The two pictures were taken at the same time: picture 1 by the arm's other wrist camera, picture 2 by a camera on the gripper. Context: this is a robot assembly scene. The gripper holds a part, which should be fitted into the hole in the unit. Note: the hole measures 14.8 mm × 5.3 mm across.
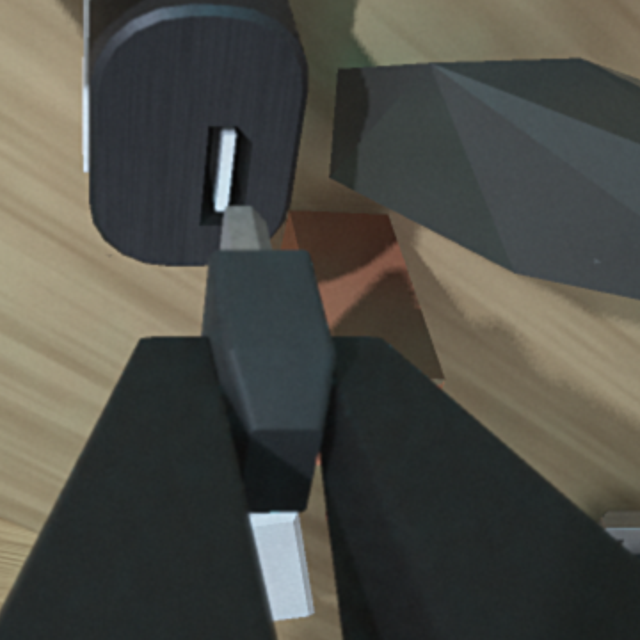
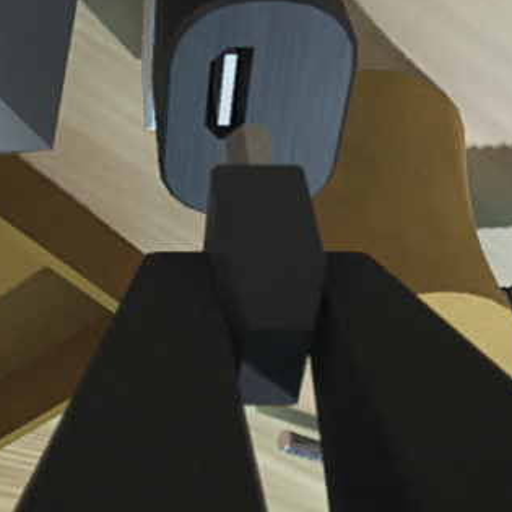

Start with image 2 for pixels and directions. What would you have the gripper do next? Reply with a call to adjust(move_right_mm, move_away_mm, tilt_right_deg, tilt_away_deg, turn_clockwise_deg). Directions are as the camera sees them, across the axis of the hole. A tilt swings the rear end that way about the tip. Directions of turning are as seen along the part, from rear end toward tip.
adjust(0.0, -0.3, 0, 0, 0)
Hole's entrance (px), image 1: (226, 177)
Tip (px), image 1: (239, 255)
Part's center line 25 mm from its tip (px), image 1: (273, 440)
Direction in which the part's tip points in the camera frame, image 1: [-0.03, -0.61, 0.79]
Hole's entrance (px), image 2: (227, 94)
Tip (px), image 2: (240, 169)
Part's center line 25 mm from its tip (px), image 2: (268, 339)
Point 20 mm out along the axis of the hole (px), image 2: (246, 202)
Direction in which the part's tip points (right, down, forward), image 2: [-0.01, -0.62, 0.79]
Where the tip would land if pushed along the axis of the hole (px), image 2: (227, 96)
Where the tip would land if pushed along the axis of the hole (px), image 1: (226, 175)
